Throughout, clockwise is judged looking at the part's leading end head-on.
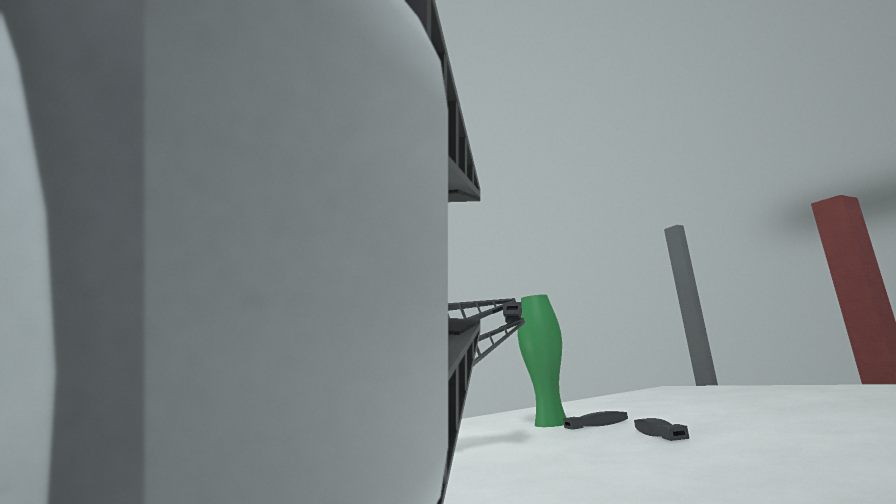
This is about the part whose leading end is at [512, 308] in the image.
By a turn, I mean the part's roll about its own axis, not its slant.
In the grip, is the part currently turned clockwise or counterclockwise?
Clockwise

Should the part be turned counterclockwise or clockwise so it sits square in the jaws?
Counterclockwise
